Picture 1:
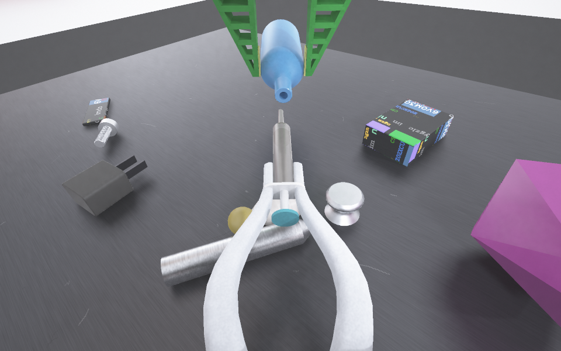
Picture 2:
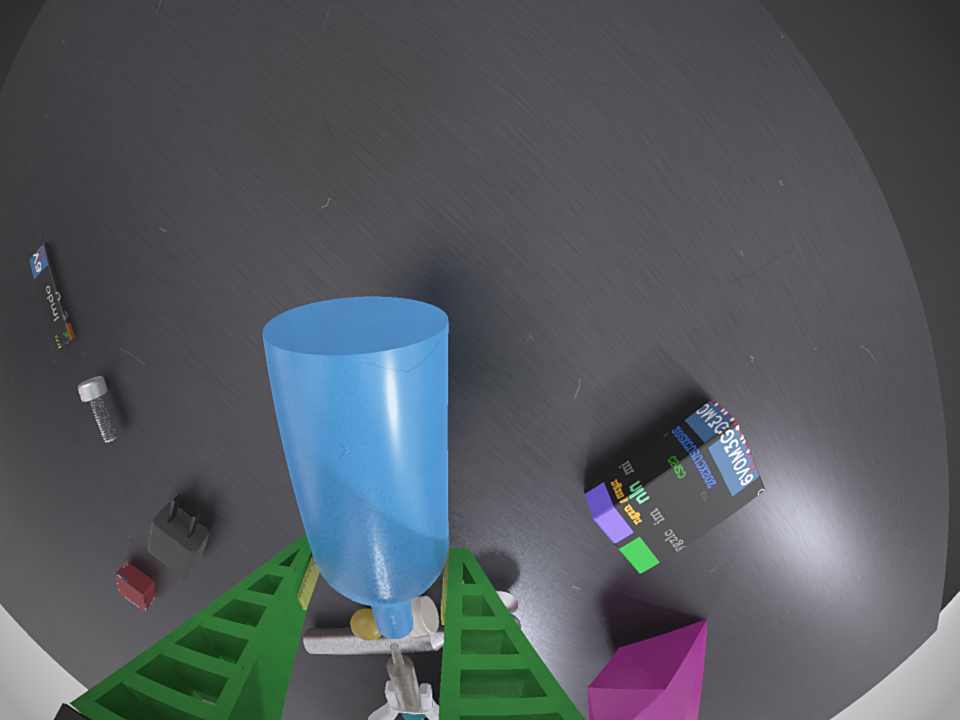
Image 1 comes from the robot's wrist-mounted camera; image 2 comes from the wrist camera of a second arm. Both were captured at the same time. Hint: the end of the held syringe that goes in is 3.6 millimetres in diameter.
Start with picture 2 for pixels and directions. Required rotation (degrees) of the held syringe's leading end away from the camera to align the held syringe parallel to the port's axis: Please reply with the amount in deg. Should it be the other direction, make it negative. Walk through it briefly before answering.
Leading end at (394, 646)
50 mm back along its center line: (408, 693)
If it were straight, that would be at (407, 697)
The difference has a component of 3.8 px away from the camera
At about 1.98 px/mm, that's 3.8 / 1.98 = 1.9 mm
Its rear end leans asin(1.9 / 50) = 2° that way, so its leading end points towards the camera
So: +2
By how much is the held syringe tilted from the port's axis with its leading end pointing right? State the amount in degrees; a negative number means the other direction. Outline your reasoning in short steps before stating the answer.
Leading end at (394, 646)
50 mm back along its center line: (408, 693)
If it were straight, that would be at (407, 697)
The difference has a component of 1.9 px right
At about 2.31 px/mm, that's 1.9 / 2.31 = 0.8 mm
Its rear end leans asin(0.8 / 50) = 1° that way, so its leading end points left
So: -1
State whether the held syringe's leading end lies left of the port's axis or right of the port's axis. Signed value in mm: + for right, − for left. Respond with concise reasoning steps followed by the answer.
Leading end at (394, 646), port at (395, 624)
Gap along the axis ≈ 17.1 mm
Pushed straight in, it lands at (388, 621)
Its miss has a component of 6.0 px left
Scale that way ≈ 3.17 px/mm
Offset = 6.0 / 3.17 = 1.9 mm
So: -1.9
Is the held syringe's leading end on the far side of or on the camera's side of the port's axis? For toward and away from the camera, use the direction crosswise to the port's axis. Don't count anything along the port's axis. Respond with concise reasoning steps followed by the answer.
Picture 2: leading end at (394, 646), port at (395, 624)
Picture 1: leading end at (280, 111), port at (283, 95)
Let g be the gap along the axis, d the offset away from picture 2's camera, and s the offset to the right in picture 2
s ≈ -1.9 mm
In picture 2 it looks 7.9 mm out along the axis: 0.53 g - 0.85 d - 0.01 s = 7.9
In picture 1 it looks 9.2 mm out along the axis: 0.5 g + 0.81 d + 0.3 s = 9.2
Solving: g = 17.2 mm, d = 1.4 mm
So: far side
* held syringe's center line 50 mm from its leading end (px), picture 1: (283, 170)
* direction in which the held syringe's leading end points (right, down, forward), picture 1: [-0.03, -0.75, 0.66]
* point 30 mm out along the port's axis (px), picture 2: (403, 664)
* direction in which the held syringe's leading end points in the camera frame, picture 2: [0.03, -0.91, -0.42]
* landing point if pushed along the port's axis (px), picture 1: (280, 96)
